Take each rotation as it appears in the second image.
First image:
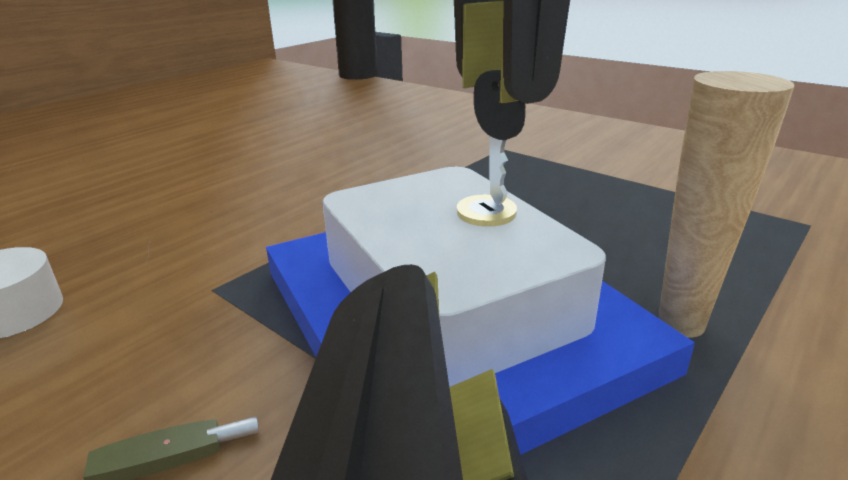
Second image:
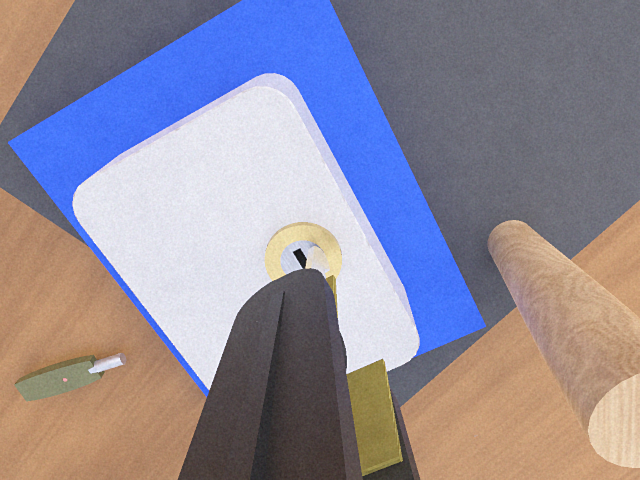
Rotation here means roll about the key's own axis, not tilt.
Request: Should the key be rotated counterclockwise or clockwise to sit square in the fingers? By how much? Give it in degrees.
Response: clockwise, 8°
